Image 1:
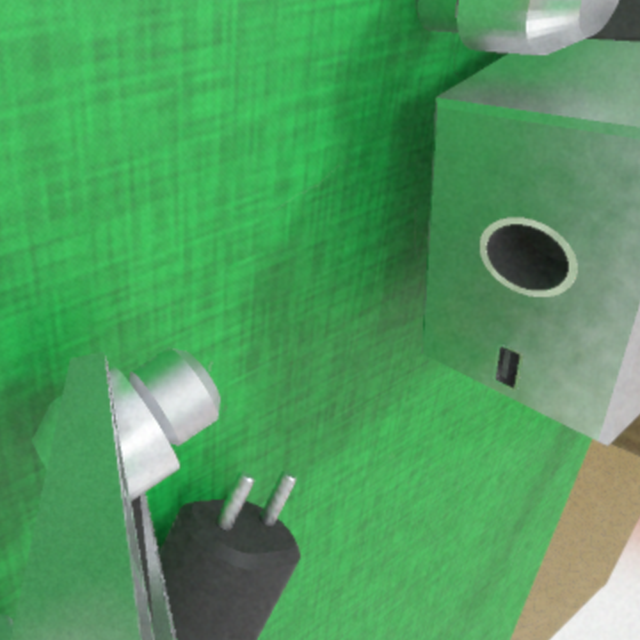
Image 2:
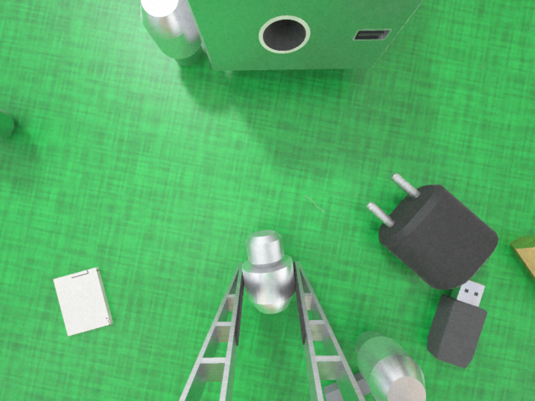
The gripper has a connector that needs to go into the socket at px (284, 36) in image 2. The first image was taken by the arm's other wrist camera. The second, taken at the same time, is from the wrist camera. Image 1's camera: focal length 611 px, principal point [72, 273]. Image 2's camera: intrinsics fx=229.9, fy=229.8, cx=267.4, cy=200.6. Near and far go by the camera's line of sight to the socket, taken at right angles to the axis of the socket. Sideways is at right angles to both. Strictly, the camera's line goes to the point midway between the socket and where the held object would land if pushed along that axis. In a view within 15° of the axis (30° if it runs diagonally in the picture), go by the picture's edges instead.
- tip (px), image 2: [262, 233]

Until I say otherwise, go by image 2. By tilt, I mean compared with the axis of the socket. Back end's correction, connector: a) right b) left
b

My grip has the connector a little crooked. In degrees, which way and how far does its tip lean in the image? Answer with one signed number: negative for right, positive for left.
6.5°
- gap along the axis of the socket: 79.9 mm
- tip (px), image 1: [201, 376]

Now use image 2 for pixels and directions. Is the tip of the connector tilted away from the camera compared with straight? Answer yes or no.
no

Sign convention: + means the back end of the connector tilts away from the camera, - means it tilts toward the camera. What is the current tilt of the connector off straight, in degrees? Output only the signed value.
+7.2
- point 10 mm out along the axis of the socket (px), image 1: [498, 279]

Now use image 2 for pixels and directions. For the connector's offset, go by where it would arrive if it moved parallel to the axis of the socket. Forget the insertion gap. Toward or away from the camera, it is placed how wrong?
Too far away from the camera
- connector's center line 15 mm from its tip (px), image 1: [139, 418]

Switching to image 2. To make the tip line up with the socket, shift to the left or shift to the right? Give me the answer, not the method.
right

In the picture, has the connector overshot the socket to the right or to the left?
It has overshot to the left.
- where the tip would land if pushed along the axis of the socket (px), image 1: [458, 199]
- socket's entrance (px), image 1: [525, 257]
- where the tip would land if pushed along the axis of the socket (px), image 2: [260, 62]
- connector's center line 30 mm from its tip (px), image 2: [271, 294]
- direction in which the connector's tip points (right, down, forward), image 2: [-0.13, -0.99, -0.11]

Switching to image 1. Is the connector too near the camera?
No

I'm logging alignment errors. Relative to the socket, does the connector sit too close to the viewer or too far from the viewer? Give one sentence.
It sits too far from the viewer.
